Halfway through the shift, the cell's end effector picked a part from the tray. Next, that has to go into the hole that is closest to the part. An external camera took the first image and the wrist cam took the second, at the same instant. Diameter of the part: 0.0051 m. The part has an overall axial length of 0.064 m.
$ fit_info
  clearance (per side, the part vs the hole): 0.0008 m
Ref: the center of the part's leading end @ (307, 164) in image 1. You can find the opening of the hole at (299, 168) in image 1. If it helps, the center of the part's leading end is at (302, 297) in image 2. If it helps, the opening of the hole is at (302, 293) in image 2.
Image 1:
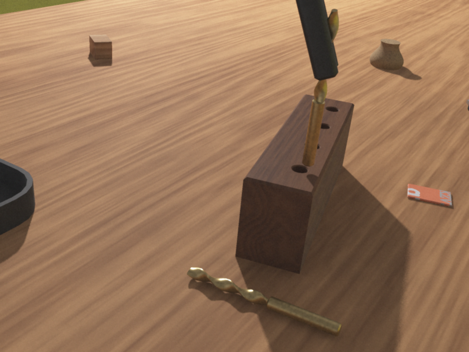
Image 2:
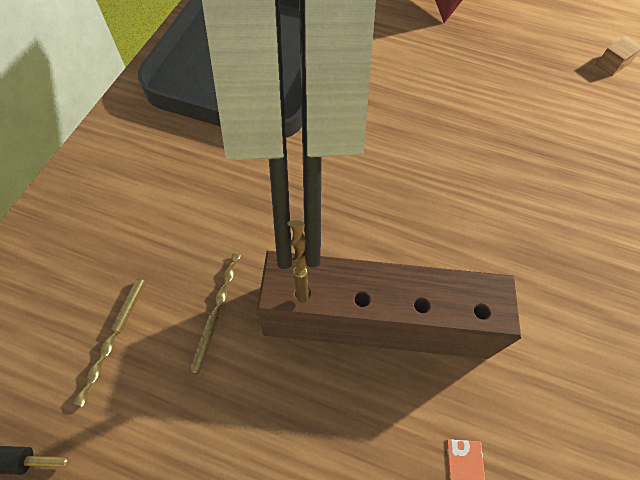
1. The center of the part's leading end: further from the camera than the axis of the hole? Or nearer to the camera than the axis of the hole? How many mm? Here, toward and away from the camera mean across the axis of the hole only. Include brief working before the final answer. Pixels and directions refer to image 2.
Image 2: bottom at (302, 297), hole at (302, 293)
Image 1: bottom at (307, 164), hole at (299, 168)
Let g be the gap along the axis, d the offset away from image 2's camera, and s the offset to the right in image 2
s ≈ 0.1 mm
In image 2 it looks -1.8 mm out along the axis: 0.36 g + 0.93 d = -1.8
In image 1 it looks 2.5 mm out along the axis: 0.89 g + 0.02 d + 0.45 s = 2.5
Solving: g = 2.8 mm, d = -3.0 mm
Answer: 3.0 mm nearer
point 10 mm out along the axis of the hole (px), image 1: (303, 147)
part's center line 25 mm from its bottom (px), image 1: (317, 109)
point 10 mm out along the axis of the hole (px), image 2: (302, 284)
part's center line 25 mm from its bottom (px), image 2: (300, 274)
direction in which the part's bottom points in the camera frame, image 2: [0.00, 0.45, 0.89]
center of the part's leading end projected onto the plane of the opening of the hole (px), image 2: (302, 299)
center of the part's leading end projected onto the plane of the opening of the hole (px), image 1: (306, 169)

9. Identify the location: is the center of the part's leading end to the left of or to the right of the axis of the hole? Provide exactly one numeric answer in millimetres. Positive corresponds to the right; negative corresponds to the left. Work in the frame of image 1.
3.0

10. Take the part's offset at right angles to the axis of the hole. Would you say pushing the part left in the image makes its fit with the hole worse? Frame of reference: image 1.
No
